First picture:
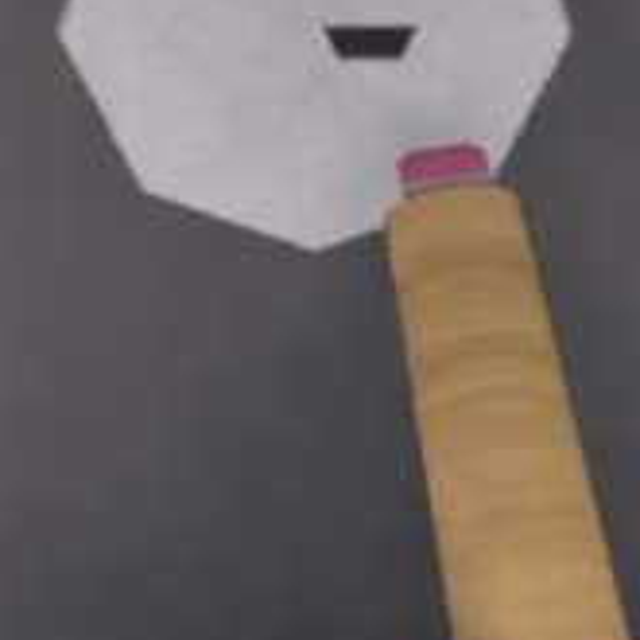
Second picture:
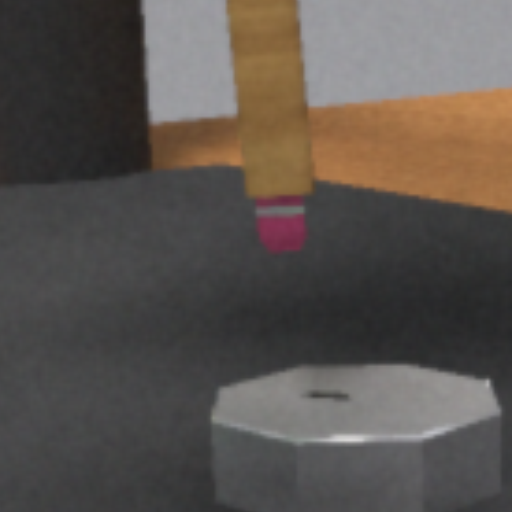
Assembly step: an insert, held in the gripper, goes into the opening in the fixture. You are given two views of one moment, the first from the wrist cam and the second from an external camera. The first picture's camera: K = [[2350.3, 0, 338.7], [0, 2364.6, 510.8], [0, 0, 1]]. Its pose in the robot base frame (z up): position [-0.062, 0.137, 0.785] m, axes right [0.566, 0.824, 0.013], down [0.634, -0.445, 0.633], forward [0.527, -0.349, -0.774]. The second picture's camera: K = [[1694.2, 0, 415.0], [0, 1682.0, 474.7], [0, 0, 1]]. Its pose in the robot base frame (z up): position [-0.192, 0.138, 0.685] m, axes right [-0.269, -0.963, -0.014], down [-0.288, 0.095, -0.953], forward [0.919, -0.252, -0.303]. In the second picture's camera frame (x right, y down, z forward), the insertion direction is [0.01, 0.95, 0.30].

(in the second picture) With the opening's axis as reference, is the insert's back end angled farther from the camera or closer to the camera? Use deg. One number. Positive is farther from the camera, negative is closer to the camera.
0.5
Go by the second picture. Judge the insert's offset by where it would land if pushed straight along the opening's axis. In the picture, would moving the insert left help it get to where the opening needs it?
No
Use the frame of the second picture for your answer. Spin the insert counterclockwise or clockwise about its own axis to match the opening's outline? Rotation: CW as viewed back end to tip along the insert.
Clockwise
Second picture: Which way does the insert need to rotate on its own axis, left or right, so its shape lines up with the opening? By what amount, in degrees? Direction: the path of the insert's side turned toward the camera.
7.5° left
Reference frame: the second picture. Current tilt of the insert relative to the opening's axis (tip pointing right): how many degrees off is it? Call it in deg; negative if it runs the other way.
3.5
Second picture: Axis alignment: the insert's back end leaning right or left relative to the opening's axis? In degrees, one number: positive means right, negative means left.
-3.5
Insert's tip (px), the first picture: (439, 155)
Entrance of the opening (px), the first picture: (369, 42)
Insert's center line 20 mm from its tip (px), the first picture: (474, 323)
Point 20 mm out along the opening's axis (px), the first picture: (377, 187)
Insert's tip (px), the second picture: (286, 250)
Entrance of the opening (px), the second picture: (327, 395)
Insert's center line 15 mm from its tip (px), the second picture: (274, 126)
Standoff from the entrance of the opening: 18.4 mm
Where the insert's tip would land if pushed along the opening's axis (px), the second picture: (291, 395)
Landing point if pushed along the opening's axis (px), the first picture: (427, 23)
